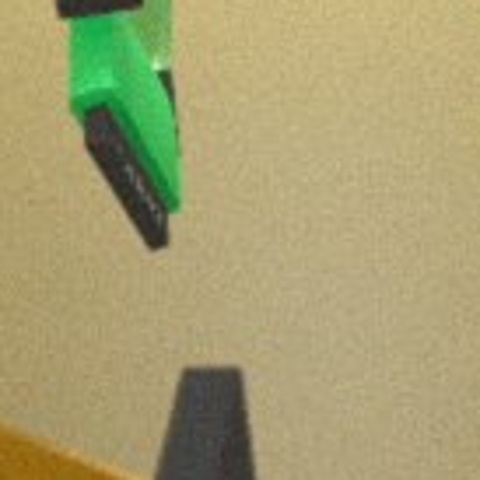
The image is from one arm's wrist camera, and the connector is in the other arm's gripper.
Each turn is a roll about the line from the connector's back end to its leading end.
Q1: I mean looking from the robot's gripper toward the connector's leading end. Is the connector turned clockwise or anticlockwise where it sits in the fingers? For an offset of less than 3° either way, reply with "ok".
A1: clockwise

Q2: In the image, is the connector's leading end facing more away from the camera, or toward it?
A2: toward
